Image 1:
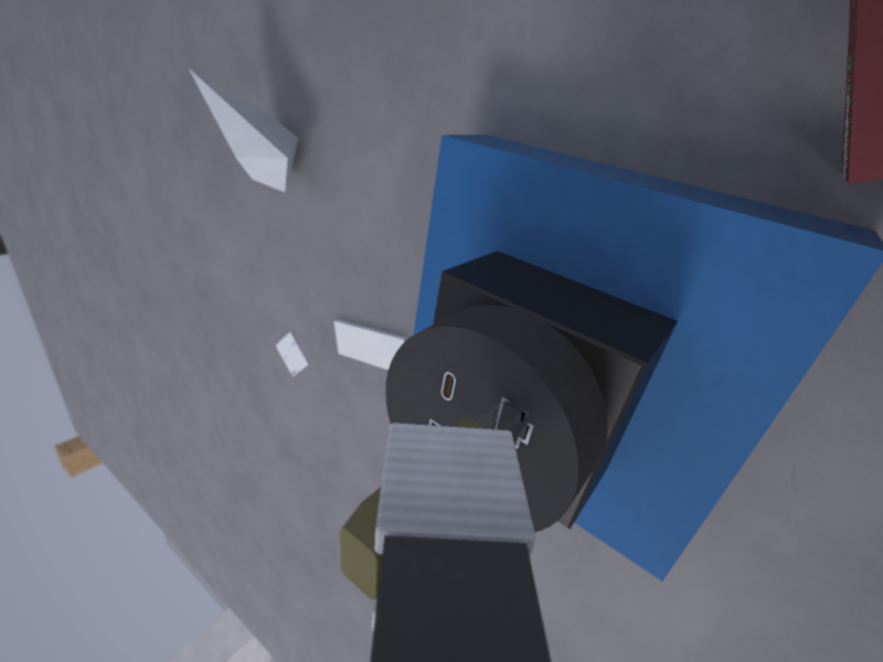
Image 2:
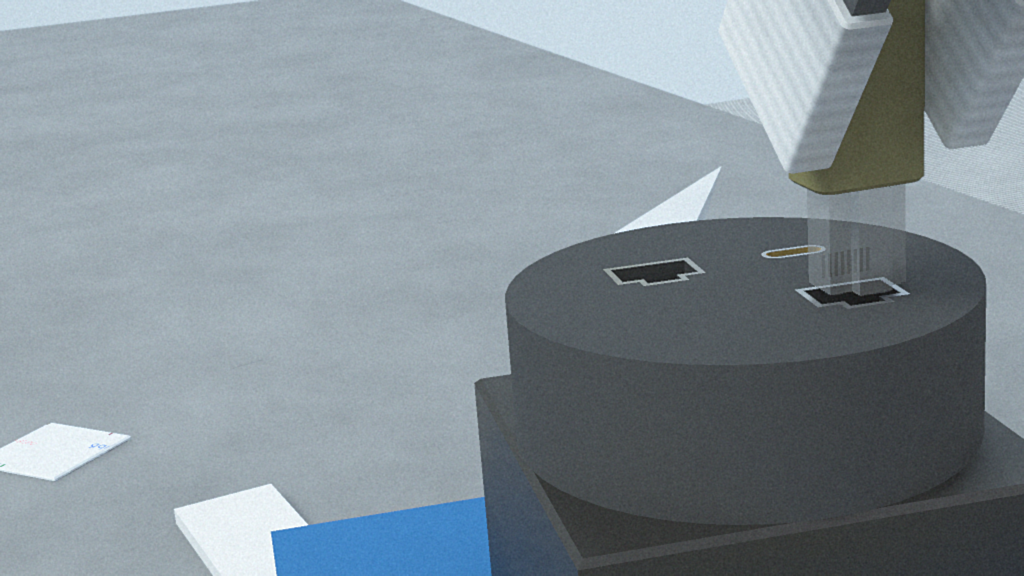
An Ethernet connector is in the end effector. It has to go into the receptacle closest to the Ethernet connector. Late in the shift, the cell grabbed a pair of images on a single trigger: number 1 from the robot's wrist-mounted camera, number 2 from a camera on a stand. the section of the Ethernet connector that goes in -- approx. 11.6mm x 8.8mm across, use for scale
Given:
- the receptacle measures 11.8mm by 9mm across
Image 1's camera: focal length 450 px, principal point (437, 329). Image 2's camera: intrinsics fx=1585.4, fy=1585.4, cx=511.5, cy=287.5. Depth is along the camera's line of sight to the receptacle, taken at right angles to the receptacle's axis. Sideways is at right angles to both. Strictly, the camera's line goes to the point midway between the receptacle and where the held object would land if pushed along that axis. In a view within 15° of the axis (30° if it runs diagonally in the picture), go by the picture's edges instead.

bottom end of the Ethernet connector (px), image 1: (508, 422)
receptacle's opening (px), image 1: (510, 423)
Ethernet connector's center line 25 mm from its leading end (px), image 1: (456, 471)
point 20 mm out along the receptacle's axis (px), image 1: (470, 461)
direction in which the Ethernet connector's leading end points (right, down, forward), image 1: [0.61, -0.32, 0.73]
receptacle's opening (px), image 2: (851, 292)
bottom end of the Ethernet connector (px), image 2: (857, 283)
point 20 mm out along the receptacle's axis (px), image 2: (850, 153)
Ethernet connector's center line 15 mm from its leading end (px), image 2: (855, 180)
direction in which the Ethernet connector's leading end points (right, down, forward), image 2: [0.08, 0.95, 0.30]
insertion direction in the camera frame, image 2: [0.08, 0.95, 0.30]
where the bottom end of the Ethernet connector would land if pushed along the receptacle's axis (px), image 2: (857, 291)
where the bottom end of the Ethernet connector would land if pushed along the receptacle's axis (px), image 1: (510, 420)
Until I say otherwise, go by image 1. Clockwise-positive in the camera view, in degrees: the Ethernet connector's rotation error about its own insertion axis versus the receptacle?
-4°
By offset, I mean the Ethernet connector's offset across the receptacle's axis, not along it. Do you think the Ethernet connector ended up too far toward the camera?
Yes
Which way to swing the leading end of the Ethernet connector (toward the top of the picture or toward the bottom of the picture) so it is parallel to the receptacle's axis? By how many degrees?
0 degrees
